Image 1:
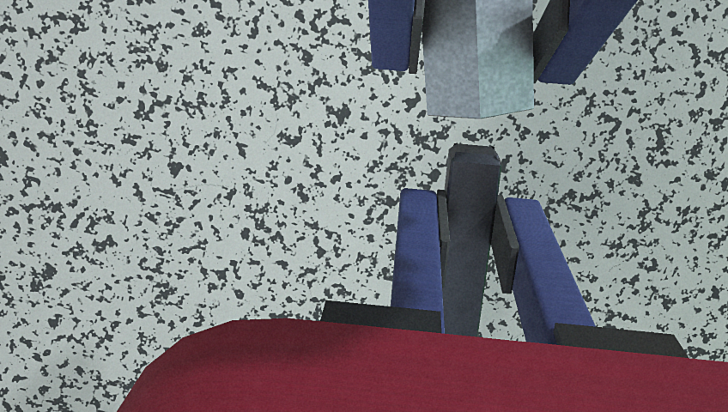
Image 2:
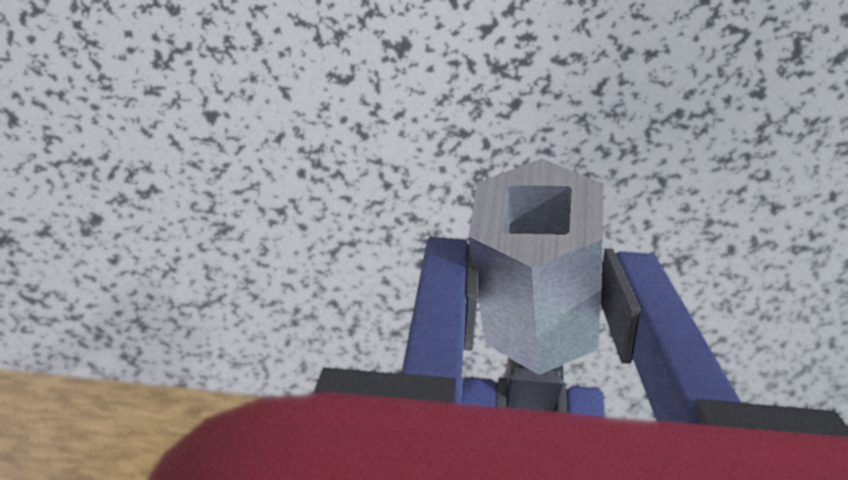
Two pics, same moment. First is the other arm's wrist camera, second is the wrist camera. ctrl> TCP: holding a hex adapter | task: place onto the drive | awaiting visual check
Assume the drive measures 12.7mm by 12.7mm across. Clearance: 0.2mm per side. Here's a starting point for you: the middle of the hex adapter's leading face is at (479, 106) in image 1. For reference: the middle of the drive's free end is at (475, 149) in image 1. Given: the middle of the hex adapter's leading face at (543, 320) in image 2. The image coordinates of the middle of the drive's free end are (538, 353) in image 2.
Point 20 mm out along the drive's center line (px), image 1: (485, 69)
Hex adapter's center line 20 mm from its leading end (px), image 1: (476, 24)
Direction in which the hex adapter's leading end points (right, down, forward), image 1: [0.09, 0.94, 0.32]
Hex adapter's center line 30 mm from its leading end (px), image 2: (538, 234)
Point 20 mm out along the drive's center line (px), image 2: (549, 303)
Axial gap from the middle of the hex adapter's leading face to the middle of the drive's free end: 10.4 mm
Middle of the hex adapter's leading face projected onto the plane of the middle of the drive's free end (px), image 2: (537, 346)
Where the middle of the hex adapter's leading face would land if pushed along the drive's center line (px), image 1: (474, 146)
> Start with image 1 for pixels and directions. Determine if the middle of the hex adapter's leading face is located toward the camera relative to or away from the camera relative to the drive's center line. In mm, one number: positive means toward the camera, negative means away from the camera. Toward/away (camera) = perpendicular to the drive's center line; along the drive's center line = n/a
-2.2
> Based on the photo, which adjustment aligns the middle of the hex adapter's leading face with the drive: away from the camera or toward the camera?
Toward
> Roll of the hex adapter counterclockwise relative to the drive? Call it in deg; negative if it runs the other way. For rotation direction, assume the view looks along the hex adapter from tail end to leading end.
-4
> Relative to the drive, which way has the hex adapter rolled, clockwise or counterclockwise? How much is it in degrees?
Clockwise, 4°
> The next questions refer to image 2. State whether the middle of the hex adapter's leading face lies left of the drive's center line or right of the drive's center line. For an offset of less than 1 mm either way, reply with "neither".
neither
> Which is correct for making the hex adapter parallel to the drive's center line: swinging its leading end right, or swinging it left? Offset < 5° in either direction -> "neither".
Left
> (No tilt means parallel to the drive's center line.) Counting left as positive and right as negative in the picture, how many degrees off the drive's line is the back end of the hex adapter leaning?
9°
